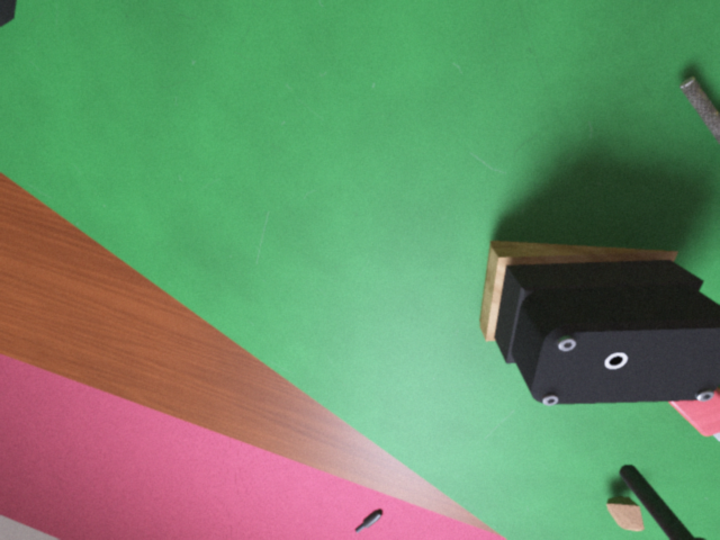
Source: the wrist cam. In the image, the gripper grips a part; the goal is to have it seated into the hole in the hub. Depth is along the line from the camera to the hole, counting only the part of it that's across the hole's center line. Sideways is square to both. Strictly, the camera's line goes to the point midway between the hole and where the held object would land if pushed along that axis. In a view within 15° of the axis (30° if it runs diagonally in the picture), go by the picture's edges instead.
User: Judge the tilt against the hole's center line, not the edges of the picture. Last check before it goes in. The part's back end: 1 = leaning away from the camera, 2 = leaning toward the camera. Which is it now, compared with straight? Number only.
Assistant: 2

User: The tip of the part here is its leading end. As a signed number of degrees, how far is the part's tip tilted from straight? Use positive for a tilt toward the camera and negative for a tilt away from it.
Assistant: -8°

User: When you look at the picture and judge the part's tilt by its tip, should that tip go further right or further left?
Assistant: The tip should go further right.

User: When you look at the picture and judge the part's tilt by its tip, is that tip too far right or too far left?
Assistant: The tip is too far left.
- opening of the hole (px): (615, 360)
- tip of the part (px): (625, 469)
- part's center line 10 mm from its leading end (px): (658, 509)
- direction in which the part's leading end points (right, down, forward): [0.00, -0.31, 0.95]
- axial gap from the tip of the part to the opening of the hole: 31.9 mm
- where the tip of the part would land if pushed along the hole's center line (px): (561, 369)
